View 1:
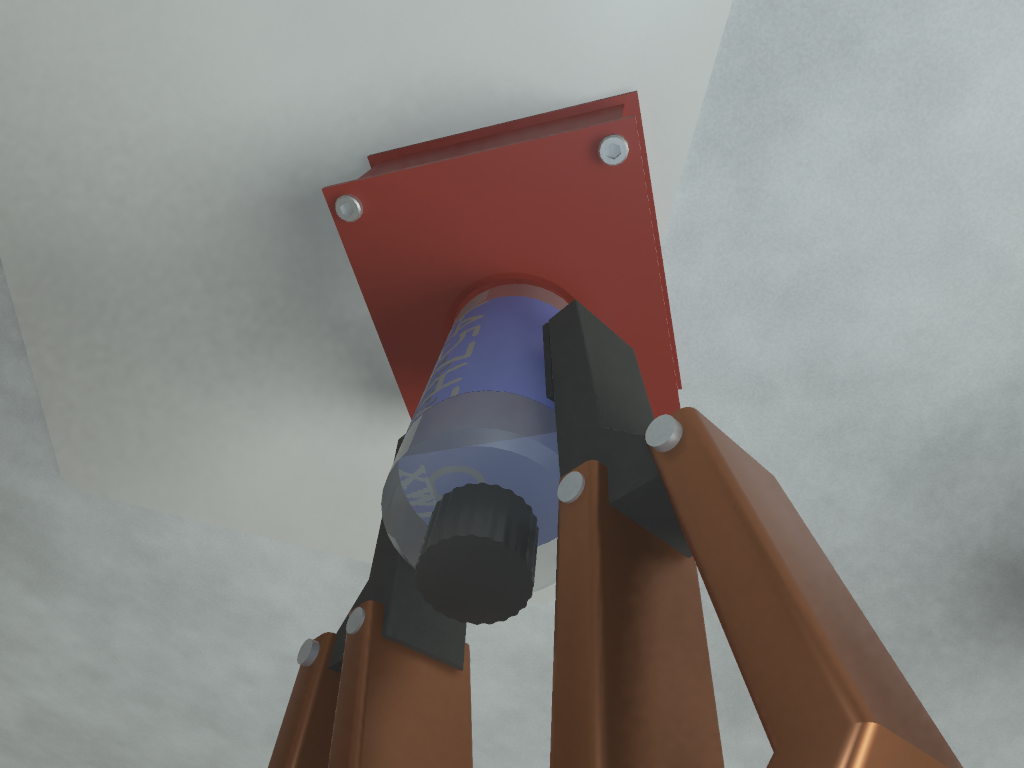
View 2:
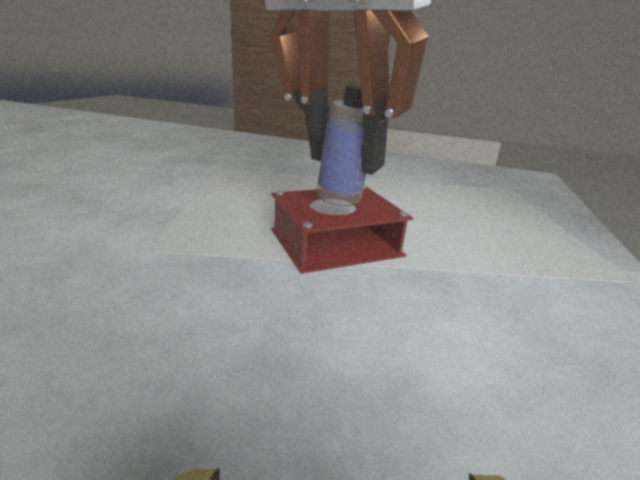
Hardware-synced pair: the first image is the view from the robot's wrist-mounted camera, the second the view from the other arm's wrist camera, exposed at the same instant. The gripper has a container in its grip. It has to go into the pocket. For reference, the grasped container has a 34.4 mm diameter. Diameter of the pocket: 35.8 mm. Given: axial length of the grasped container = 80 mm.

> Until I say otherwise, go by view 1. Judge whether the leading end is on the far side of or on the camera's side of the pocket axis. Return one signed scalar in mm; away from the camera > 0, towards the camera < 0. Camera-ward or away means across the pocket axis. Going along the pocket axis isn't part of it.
-3
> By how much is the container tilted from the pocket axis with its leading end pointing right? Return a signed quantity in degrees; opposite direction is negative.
-3
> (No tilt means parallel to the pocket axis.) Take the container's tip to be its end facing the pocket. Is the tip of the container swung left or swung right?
It's swung left.
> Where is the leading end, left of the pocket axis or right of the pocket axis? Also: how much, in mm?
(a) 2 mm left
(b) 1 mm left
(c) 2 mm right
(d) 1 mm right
d
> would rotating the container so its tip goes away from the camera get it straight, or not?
no
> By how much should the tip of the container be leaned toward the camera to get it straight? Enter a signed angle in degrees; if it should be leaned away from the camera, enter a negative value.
5°
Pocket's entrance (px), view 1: (517, 344)
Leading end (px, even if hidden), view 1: (519, 347)
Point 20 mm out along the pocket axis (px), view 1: (503, 385)
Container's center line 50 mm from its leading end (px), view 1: (497, 462)
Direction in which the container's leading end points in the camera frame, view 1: [0.09, -0.47, 0.88]
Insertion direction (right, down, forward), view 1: [0.17, -0.52, 0.83]
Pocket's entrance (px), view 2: (333, 204)
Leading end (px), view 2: (338, 197)
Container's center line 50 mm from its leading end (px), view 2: (350, 132)
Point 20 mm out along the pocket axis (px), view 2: (335, 179)
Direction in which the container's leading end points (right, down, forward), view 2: [-0.15, 0.86, 0.49]
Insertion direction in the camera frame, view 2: [-0.06, 0.90, 0.44]
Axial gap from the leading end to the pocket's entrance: 7 mm
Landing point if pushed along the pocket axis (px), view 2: (337, 205)
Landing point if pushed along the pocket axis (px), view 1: (523, 334)
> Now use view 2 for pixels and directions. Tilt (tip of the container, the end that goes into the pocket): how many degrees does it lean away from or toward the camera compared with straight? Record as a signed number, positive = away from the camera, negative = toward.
3°
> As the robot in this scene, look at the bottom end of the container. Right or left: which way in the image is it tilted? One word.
left
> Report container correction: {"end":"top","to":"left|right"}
{"end":"top","to":"left"}
